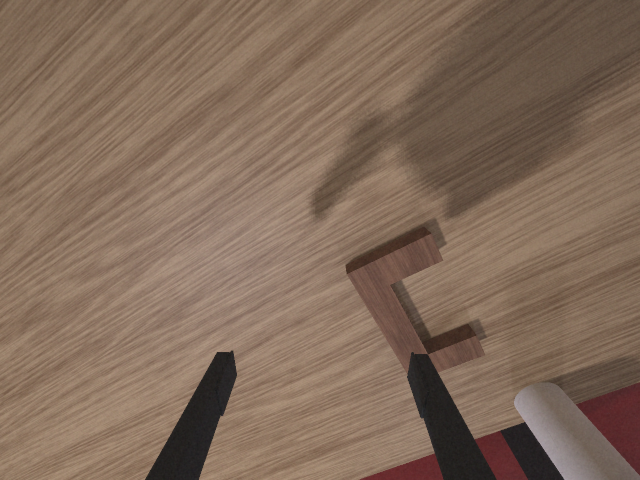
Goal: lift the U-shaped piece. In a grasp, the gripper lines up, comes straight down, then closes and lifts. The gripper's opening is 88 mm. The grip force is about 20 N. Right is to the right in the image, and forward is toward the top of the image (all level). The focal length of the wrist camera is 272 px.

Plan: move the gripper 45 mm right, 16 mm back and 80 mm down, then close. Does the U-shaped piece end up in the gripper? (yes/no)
no

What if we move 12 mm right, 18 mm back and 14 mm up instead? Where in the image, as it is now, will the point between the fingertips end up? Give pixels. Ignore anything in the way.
(346, 415)

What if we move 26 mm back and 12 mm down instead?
(321, 380)

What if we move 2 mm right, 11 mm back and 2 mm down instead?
(325, 376)

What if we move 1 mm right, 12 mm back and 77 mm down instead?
(323, 297)

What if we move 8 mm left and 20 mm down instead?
(309, 335)

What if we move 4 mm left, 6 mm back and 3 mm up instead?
(314, 376)

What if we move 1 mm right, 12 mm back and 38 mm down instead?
(323, 330)

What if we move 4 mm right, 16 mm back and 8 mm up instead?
(329, 400)
